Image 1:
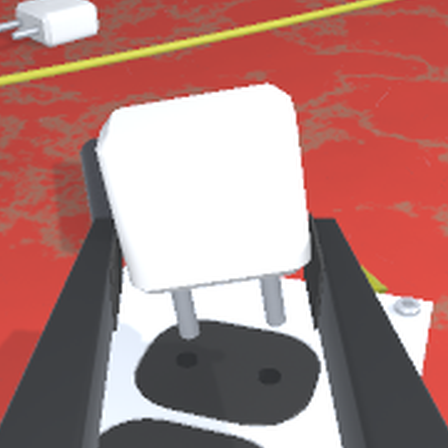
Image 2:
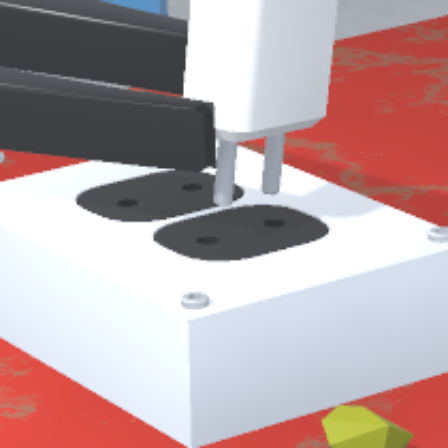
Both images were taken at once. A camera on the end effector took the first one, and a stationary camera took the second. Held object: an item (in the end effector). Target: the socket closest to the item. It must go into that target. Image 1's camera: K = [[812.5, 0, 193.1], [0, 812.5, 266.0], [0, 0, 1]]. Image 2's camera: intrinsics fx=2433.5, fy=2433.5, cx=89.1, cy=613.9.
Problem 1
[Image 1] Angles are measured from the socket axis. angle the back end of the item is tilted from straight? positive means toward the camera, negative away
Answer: -2°

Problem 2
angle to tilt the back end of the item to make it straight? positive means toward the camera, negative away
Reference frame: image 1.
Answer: +2°

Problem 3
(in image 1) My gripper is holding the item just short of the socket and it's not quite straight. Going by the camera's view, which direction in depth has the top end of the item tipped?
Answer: Away from the camera

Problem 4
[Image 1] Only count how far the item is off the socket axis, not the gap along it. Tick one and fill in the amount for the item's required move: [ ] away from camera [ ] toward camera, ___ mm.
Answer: Toward camera, 3 mm

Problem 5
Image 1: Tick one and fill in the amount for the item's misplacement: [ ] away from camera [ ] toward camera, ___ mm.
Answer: Away from camera, 3 mm

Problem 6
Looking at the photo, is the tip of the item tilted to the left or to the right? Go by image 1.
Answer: To the right.

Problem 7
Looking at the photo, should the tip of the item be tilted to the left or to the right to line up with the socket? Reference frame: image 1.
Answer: To the left.

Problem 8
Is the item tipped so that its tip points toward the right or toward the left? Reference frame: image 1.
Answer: Its tip points toward the right.

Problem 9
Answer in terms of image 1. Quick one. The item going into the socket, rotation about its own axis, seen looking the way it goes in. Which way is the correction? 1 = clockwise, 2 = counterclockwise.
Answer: 1

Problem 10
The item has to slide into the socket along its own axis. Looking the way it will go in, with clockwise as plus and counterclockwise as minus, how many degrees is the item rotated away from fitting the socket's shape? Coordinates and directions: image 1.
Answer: -19°

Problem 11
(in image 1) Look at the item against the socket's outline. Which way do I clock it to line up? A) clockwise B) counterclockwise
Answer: A

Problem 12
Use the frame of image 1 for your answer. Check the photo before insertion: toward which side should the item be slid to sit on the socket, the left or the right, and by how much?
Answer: The left, 1 mm
